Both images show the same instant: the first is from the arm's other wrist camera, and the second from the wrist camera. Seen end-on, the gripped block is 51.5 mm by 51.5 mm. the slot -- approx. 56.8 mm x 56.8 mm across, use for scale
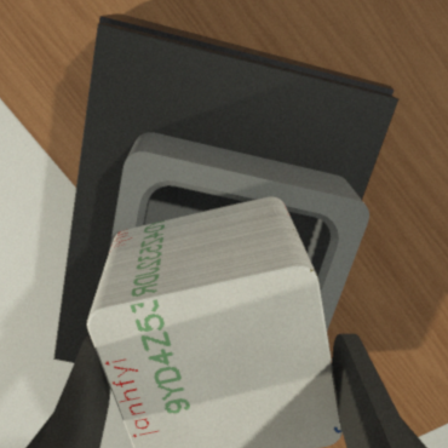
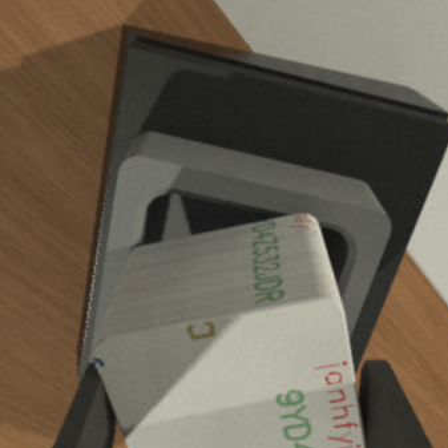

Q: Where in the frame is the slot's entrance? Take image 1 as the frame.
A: [223, 288]
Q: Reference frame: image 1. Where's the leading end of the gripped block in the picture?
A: [214, 290]
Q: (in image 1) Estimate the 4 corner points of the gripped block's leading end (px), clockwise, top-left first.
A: [109, 232], [283, 193], [309, 341], [156, 373]
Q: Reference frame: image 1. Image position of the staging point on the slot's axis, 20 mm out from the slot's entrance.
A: [225, 320]
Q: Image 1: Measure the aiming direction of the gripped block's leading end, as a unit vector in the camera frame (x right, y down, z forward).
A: [-0.03, -0.45, 0.89]
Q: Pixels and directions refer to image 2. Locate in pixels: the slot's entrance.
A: [229, 306]
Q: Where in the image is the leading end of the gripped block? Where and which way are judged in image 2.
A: [239, 313]
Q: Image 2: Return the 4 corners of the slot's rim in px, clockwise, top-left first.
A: [148, 190], [357, 236], [297, 402], [116, 367]
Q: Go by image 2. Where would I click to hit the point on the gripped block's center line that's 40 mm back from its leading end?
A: [238, 399]
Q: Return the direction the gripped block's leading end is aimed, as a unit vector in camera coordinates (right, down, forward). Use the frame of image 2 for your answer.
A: [0.03, -0.48, 0.88]
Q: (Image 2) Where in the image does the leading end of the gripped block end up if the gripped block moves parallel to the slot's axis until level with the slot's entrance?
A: [239, 308]
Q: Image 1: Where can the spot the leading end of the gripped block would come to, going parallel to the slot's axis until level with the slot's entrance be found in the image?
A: [214, 286]
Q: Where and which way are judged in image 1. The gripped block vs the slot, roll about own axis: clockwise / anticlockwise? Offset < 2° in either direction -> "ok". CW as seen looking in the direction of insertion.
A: Anticlockwise
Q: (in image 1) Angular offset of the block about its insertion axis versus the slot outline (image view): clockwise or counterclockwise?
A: counterclockwise
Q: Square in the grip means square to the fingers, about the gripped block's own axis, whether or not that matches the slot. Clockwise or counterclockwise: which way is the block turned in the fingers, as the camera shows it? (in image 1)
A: counterclockwise
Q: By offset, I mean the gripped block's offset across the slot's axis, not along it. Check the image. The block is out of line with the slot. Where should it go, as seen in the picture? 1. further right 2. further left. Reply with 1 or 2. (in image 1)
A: 1
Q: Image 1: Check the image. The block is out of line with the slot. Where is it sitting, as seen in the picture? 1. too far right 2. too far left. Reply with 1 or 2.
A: 2
